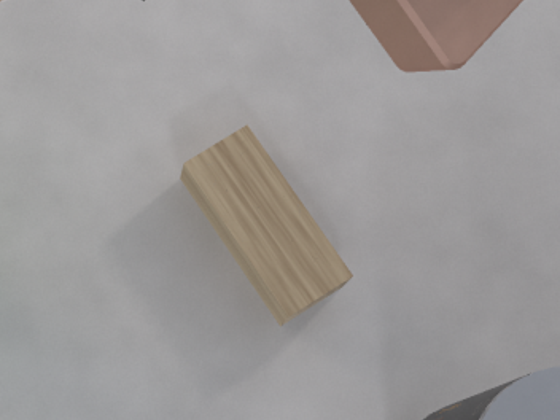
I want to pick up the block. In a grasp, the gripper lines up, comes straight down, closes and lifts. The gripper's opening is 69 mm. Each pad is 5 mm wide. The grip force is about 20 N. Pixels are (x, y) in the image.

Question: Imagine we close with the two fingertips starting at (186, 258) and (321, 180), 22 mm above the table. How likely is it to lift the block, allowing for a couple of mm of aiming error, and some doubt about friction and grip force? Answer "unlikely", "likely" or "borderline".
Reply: borderline
